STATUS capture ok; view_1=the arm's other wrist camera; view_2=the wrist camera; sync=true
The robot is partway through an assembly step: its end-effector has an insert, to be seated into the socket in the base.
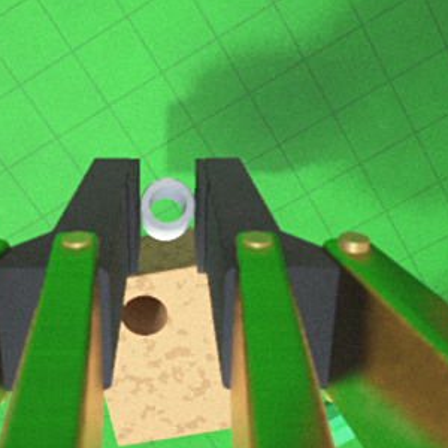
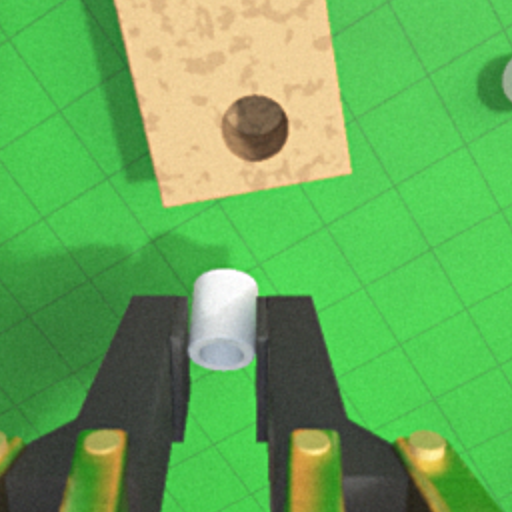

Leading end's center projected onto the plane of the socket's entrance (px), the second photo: x=226, y=281
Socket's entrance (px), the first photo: x=144, y=315
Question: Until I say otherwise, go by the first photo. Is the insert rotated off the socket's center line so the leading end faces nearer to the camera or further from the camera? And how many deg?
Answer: Further, 32°
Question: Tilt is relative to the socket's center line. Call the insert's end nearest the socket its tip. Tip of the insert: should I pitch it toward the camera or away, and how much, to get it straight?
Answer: Toward, 32°
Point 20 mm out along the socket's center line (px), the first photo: x=141, y=357
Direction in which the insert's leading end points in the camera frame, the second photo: [0.04, -0.78, 0.63]
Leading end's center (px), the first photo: x=165, y=215
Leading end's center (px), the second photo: x=225, y=288
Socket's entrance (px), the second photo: x=255, y=128
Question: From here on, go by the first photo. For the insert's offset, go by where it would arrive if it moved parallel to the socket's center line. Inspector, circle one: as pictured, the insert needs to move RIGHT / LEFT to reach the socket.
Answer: Left
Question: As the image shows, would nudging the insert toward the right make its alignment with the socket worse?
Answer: Yes
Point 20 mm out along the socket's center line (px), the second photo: x=255, y=151
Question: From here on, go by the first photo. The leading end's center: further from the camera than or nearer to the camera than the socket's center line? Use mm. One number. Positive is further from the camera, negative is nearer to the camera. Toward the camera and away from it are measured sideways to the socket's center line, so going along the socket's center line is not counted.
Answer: -33.8
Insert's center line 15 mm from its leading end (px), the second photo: x=221, y=350
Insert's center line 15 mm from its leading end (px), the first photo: x=167, y=205
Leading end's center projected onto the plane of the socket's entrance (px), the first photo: x=165, y=209
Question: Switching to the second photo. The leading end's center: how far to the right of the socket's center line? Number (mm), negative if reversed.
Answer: -4.8
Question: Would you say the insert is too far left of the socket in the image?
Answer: Yes
